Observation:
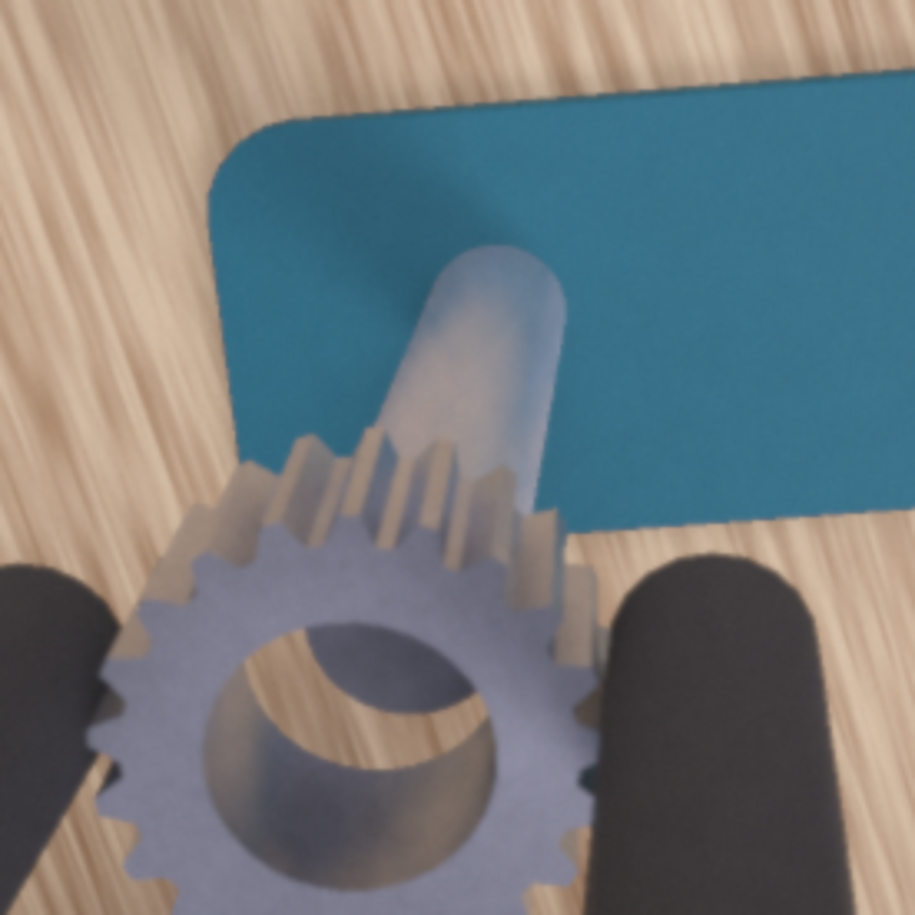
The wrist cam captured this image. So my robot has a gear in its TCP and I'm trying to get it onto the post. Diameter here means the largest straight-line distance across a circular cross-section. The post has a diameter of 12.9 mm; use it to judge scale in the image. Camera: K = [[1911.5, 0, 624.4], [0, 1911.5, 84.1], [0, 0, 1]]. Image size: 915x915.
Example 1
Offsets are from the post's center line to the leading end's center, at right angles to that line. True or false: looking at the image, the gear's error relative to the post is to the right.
False
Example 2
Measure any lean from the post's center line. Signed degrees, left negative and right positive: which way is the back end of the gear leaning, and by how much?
+2°
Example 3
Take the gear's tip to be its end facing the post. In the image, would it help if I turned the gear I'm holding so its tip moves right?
Yes
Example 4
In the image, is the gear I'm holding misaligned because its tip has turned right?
No
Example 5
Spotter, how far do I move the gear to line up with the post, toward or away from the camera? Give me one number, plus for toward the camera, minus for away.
+1.1 mm
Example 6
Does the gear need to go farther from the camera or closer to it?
Closer to the camera, by 1.1 mm.
